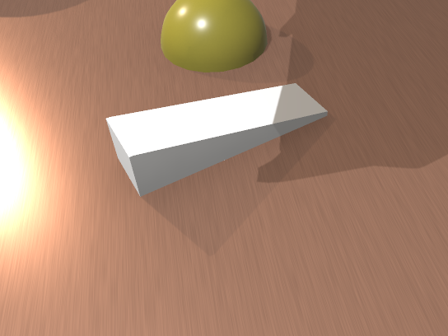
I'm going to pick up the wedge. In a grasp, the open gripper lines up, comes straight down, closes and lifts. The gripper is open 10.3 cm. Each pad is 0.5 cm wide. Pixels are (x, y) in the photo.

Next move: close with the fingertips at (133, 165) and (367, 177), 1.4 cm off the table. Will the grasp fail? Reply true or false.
true
